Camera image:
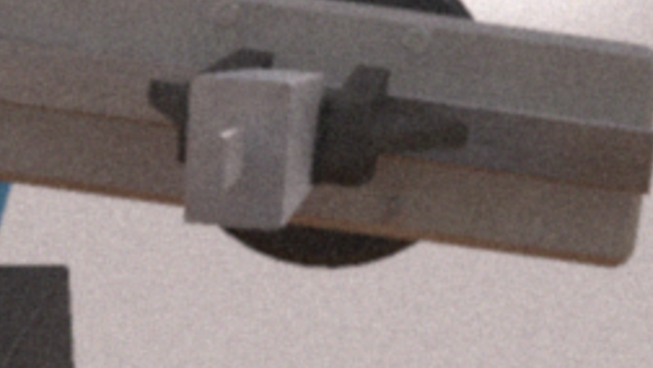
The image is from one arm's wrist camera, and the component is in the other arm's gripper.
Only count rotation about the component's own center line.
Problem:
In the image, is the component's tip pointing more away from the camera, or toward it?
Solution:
toward
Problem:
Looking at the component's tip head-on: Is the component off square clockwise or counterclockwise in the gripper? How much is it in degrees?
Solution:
counterclockwise, 4 degrees
